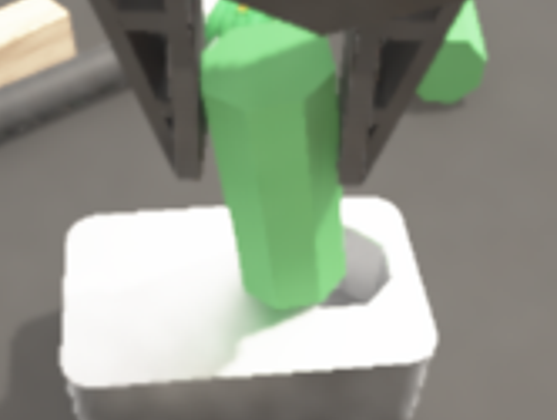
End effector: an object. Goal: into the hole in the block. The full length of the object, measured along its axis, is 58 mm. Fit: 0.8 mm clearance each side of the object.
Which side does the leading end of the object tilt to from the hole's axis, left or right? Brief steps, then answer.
Leading end at (291, 266)
50 mm back along its center line: (270, 99)
If it were straight, that would be at (303, 90)
The difference has a component of 31.6 px left
At about 5.28 px/mm, that's 31.6 / 5.28 = 6.0 mm
Its back end leans asin(6.0 / 50) = 7° that way, so its leading end points right
Answer: Right

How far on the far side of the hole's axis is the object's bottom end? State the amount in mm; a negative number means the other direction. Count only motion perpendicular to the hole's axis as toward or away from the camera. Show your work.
Leading end at (291, 266), hole at (335, 264)
Gap along the axis ≈ 1.8 mm
Pushed straight in, it lands at (291, 271)
Its miss has a component of 10.7 px towards the camera
Scale that way ≈ 3.13 px/mm
Offset = 10.7 / 3.13 = 3.4 mm
Answer: -3.4

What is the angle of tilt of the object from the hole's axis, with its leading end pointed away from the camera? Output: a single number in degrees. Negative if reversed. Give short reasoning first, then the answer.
Leading end at (291, 266)
50 mm back along its center line: (270, 99)
If it were straight, that would be at (303, 90)
The difference has a component of 9.4 px towards the camera
At about 3.28 px/mm, that's 9.4 / 3.28 = 2.9 mm
Its back end leans asin(2.9 / 50) = 3° that way, so its leading end points away from the camera
Answer: 3
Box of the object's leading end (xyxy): [239, 226, 344, 308]
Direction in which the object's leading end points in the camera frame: [0.11, 0.60, 0.80]
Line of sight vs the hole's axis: 42 degrees
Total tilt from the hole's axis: 8 degrees
